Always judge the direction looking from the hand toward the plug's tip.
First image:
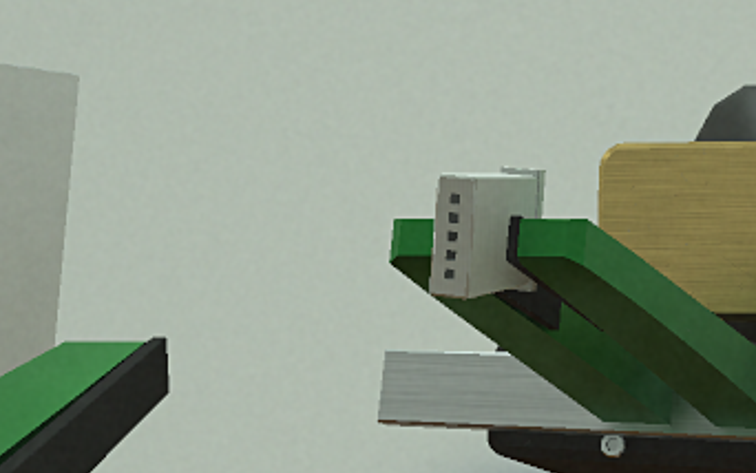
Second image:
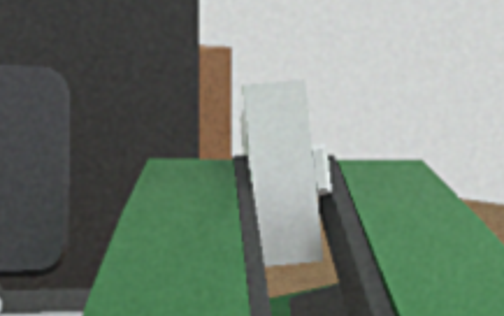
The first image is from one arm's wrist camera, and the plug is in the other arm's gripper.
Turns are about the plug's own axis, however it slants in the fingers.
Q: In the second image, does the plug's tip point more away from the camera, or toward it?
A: Away
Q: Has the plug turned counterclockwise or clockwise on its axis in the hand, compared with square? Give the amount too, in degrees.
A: Counterclockwise, 5°
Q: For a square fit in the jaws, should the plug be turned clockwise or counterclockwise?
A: Clockwise
